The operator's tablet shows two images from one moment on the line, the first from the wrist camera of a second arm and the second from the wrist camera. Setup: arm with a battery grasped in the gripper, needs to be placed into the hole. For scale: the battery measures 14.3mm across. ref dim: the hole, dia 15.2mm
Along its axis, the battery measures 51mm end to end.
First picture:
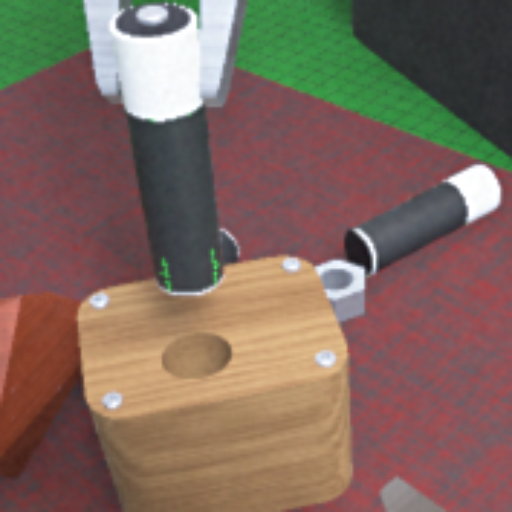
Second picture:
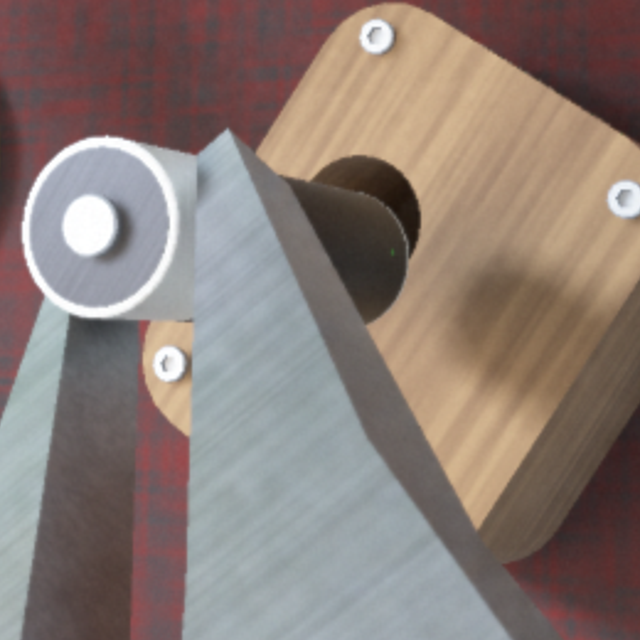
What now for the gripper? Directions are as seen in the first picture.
Tilt the battery's back end 2.0 degrees to the left, pivoting on its tip. Move the battery 1.7 mm to the left and 7.0 mm nearer to the camera. Then slide it straight in.
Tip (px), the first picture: (190, 275)
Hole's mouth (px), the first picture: (196, 355)
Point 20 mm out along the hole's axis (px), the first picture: (181, 276)
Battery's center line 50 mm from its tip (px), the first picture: (152, 19)
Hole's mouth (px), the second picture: (357, 222)
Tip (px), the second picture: (346, 260)
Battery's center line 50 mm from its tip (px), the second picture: (96, 226)
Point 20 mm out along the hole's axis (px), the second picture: (287, 203)
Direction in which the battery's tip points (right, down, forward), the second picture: [0.42, 0.17, 0.89]
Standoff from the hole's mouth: 15.0 mm
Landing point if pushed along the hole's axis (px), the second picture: (395, 270)
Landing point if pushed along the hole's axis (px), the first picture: (200, 333)
